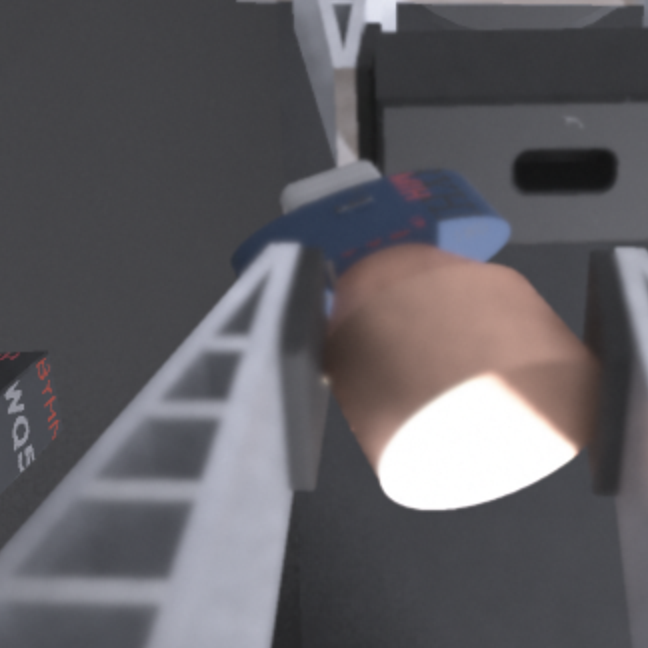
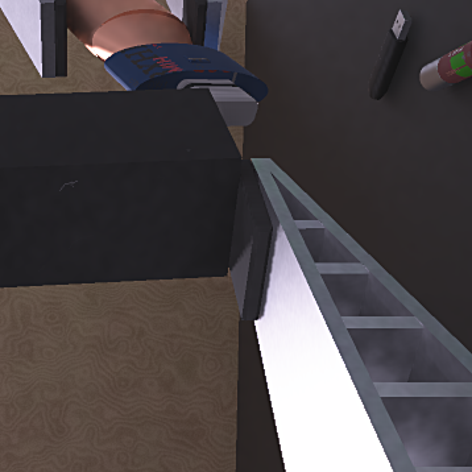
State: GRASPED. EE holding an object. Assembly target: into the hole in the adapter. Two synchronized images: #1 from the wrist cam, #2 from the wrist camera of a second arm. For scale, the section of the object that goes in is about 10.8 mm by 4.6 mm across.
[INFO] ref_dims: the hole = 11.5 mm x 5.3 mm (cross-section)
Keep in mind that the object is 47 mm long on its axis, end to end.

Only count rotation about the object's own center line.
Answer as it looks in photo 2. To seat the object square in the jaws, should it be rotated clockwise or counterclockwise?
counterclockwise
